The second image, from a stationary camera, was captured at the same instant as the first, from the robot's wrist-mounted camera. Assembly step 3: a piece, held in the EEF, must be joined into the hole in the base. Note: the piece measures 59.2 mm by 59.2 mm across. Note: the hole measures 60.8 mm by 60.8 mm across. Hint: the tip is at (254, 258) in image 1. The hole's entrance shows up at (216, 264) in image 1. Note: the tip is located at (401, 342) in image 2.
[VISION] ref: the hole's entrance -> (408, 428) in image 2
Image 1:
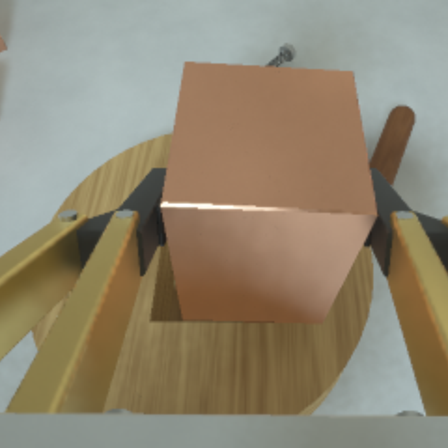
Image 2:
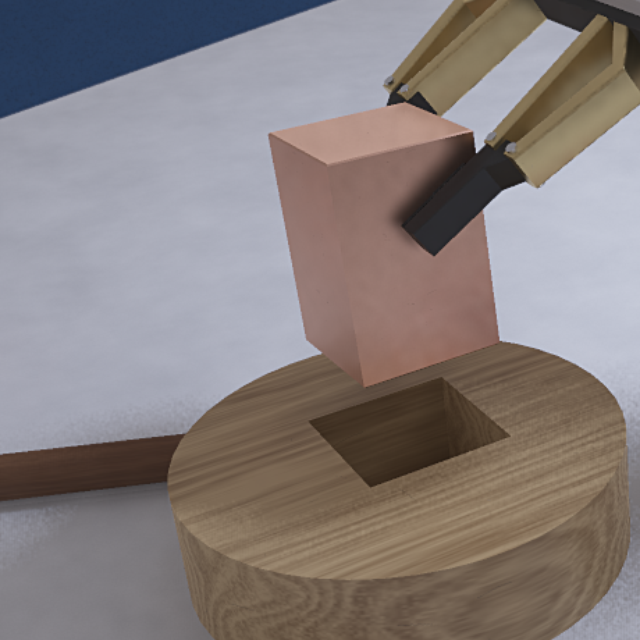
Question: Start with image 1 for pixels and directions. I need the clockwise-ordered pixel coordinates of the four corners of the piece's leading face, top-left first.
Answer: (197, 203), (312, 208), (320, 322), (184, 318)
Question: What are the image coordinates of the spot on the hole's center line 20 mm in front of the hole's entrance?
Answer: (213, 246)
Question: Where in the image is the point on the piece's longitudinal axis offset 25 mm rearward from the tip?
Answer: (257, 231)
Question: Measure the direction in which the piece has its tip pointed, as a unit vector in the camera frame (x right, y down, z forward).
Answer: [-0.07, 0.61, 0.79]
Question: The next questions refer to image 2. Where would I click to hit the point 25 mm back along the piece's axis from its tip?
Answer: (393, 286)
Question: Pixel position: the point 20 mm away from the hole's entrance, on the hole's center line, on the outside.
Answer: (403, 385)
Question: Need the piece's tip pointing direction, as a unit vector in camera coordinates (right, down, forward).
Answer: [0.07, 0.91, 0.40]
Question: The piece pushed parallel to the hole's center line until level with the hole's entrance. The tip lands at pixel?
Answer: (408, 400)
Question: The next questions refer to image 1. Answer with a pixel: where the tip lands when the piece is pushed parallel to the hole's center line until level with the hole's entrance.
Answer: (254, 282)
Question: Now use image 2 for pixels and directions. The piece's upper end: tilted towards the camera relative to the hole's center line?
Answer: No
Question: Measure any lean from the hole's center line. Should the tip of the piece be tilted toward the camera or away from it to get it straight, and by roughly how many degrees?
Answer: Away from the camera, 3°
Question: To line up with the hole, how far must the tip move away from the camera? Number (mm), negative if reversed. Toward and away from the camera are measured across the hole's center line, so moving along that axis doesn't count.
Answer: -23
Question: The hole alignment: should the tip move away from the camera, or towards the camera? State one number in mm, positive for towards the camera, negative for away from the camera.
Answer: 23
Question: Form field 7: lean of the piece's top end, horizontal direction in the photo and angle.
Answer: Left, 2°
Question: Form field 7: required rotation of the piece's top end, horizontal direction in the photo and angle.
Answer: Right, 2°
